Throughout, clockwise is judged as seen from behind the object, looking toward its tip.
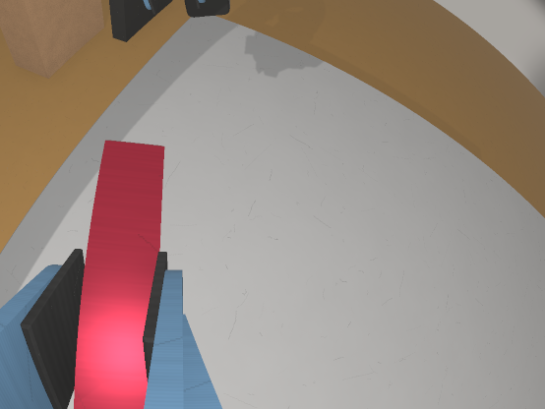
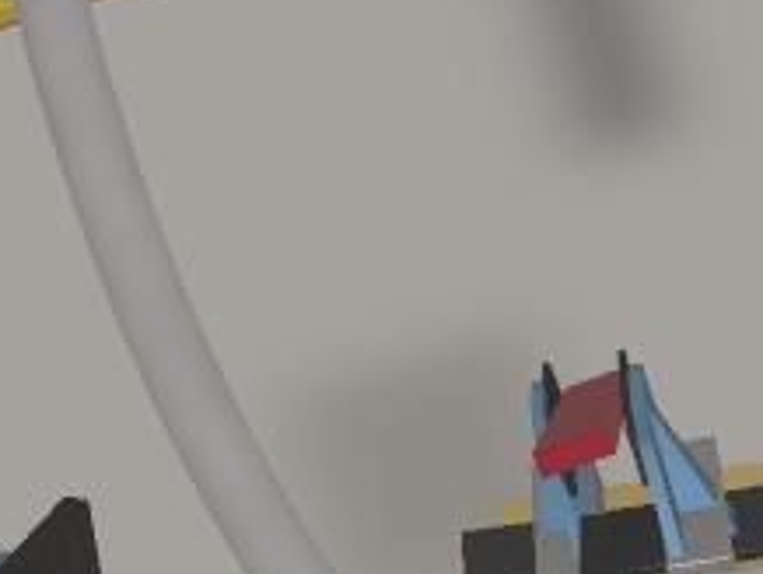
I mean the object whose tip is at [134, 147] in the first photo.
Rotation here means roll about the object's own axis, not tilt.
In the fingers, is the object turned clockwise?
Yes
